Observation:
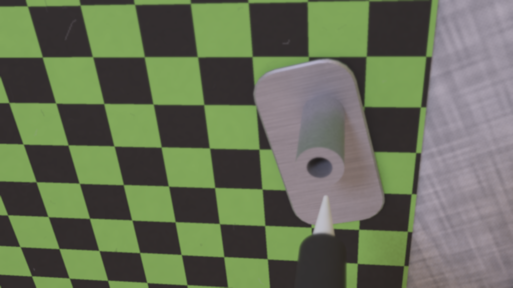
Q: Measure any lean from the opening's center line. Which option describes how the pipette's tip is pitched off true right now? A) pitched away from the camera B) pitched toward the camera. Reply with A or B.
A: A
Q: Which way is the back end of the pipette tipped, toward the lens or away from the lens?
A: Toward the lens
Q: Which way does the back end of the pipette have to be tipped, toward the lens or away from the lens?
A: Away from the lens
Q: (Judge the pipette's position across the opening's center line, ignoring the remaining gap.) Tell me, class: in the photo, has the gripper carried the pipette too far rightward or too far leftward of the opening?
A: It has carried it too far rightward.
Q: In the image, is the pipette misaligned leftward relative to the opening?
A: No
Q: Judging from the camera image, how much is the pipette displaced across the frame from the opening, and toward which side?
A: 2.8 mm toward the right
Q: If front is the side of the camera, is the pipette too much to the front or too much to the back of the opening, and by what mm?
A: Too much to the front, 1.2 mm.
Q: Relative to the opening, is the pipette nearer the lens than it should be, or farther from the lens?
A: Nearer
